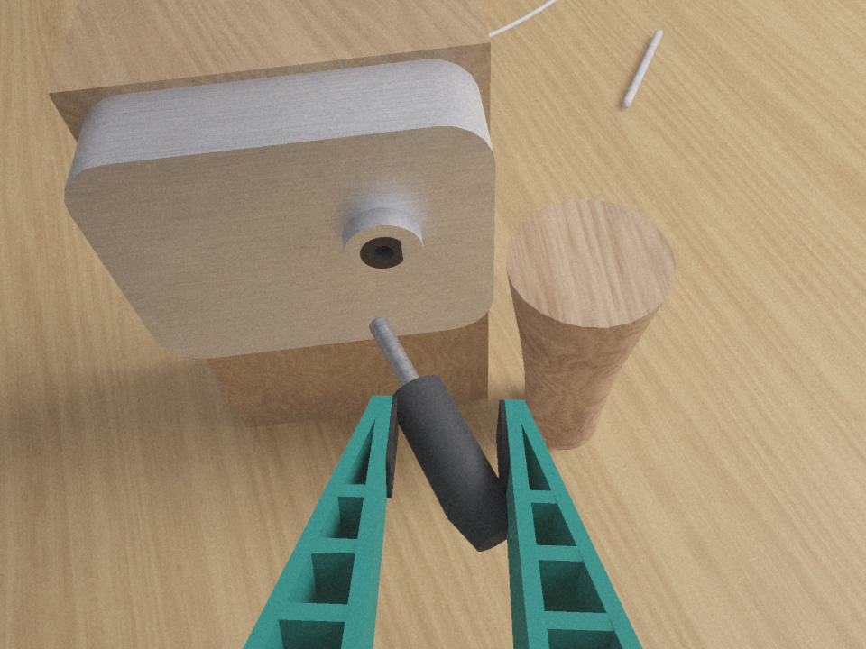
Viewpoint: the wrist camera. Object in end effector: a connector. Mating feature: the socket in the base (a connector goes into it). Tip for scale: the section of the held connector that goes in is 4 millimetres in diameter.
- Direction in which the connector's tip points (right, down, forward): [-0.44, -0.74, 0.50]
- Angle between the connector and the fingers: 34 deg
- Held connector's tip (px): (376,321)
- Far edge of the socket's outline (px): (384,260)
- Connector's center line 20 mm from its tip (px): (420,401)
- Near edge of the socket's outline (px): (383,246)
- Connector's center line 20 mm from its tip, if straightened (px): (383,410)
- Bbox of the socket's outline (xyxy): [373, 246, 394, 260]
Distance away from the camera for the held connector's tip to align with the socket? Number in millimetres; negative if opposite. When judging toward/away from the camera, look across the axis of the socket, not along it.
+5
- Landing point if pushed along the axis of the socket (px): (370,237)
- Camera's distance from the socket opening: 16.1 cm
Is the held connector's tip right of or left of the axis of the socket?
Left
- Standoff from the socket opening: 23 mm
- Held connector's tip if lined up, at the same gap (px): (390,335)
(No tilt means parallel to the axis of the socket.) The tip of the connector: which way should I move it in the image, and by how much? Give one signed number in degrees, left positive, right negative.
-20°
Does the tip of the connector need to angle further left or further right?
Further right
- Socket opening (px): (383,253)
